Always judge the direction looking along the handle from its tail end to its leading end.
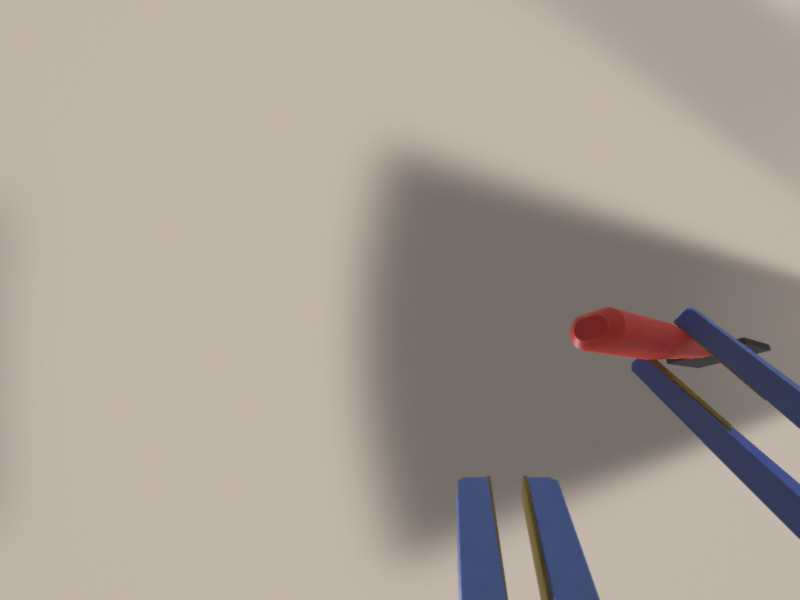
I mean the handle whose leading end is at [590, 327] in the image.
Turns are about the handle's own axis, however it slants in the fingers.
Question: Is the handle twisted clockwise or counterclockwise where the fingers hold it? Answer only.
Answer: counterclockwise

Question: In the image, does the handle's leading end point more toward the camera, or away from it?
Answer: toward

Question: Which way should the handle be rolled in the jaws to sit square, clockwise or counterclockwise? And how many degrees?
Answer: 30° clockwise
